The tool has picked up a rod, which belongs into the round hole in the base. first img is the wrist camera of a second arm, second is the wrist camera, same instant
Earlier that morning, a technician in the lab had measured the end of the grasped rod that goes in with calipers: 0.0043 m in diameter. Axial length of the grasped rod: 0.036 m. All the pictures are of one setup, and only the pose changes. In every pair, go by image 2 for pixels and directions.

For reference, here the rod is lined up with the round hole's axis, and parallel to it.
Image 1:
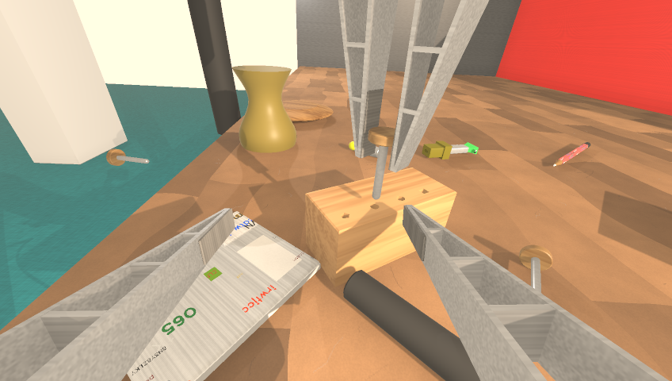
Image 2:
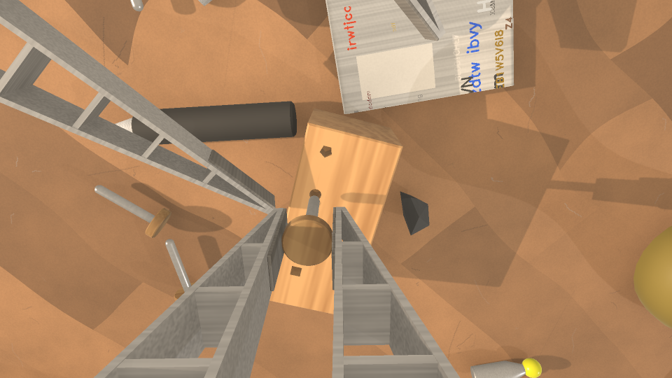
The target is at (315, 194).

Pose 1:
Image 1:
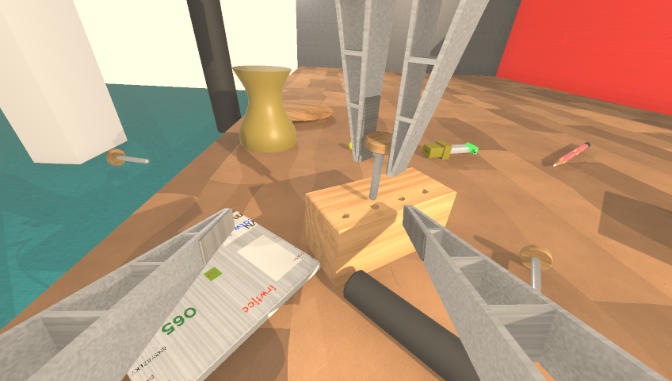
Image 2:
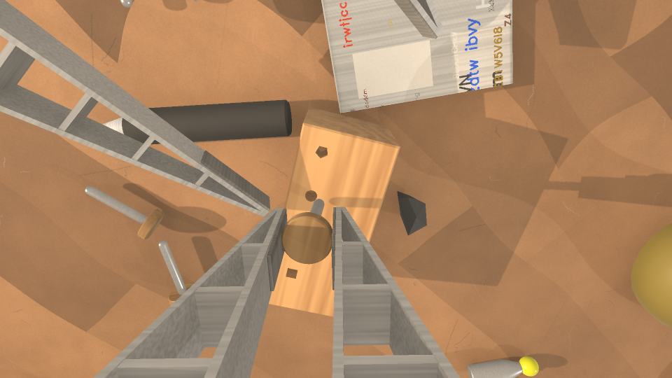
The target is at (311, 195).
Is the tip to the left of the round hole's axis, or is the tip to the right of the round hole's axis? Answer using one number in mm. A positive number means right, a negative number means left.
3.6

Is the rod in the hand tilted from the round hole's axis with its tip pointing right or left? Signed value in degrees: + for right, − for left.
4

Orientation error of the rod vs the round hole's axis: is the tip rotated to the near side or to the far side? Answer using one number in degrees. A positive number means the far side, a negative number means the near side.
4

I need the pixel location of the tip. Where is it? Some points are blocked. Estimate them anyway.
(319, 202)

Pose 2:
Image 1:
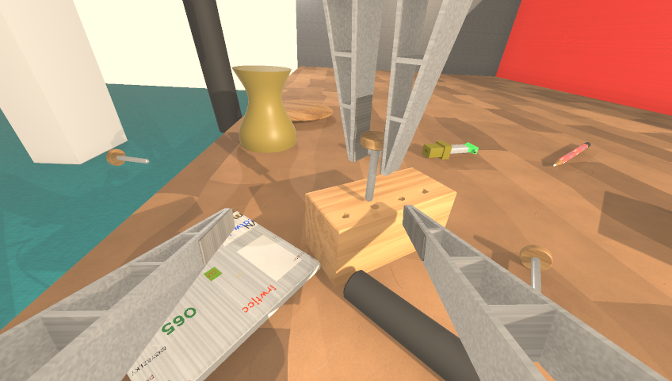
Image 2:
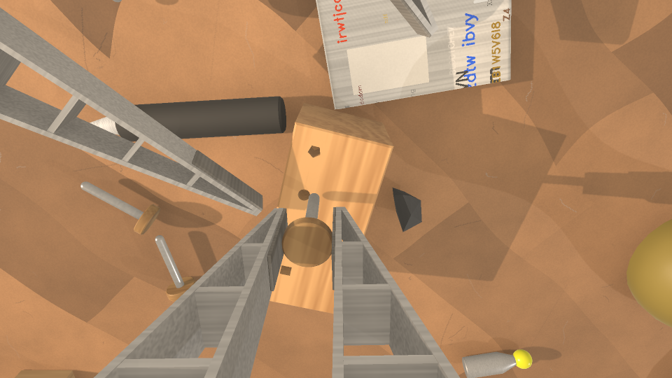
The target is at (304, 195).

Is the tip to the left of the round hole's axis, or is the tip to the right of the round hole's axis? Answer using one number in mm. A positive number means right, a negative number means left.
4.1

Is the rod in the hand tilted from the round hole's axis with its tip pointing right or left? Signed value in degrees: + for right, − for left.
0

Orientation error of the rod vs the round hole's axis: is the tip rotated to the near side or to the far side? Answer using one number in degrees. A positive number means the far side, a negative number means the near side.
0

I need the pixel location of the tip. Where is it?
(314, 196)

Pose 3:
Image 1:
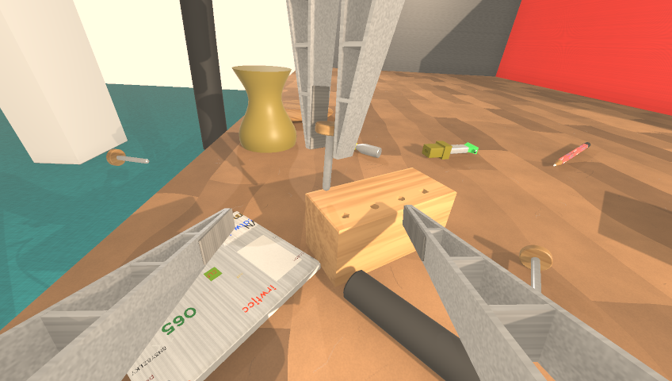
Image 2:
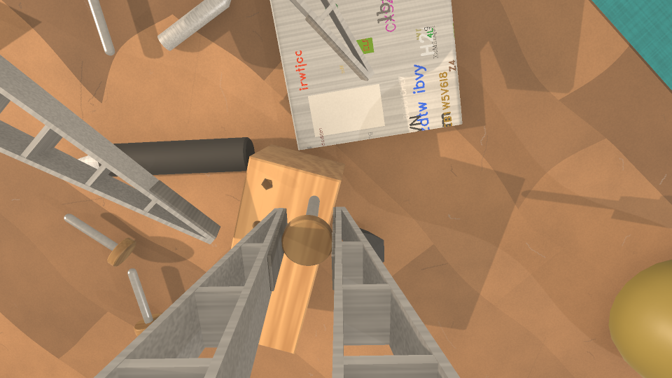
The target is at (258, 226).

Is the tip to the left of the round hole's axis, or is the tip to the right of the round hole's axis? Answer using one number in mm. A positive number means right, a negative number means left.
24.3

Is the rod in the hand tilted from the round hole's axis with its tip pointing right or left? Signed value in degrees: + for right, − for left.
-3

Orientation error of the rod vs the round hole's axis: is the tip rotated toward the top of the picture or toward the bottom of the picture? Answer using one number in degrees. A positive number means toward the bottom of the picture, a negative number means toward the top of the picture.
-6

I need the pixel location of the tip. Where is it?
(314, 199)

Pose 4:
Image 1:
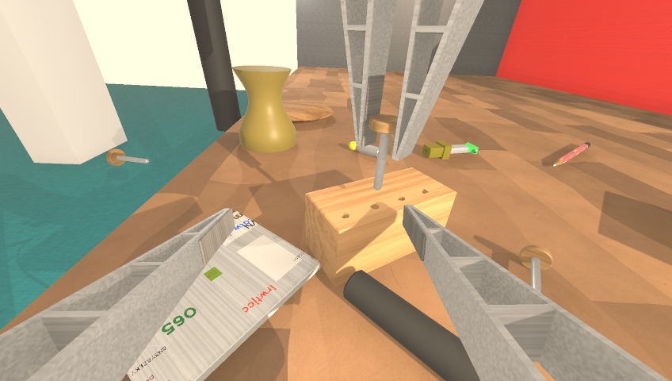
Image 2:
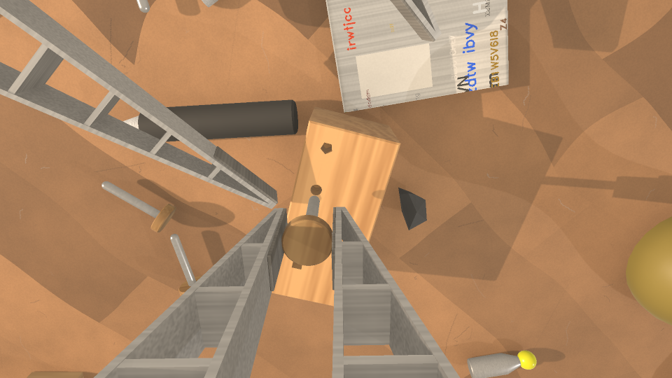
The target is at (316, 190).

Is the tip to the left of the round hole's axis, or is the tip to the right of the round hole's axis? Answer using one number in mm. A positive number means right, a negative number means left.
0.0

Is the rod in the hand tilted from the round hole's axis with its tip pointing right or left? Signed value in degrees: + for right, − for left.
0

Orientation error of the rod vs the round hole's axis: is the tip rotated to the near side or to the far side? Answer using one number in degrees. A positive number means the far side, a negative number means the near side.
0

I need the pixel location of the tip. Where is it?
(314, 199)

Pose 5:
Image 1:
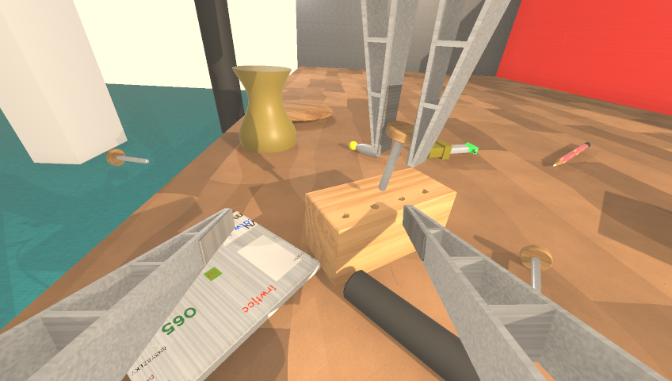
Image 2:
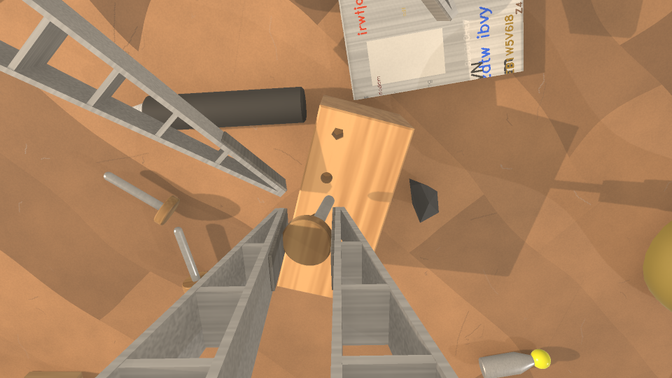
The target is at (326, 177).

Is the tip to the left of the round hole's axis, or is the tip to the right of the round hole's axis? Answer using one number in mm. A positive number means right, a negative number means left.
2.1

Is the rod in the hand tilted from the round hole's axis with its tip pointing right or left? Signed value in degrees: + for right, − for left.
10

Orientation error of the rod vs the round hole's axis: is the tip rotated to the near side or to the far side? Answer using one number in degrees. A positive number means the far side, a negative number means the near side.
-2

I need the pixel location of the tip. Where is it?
(330, 198)
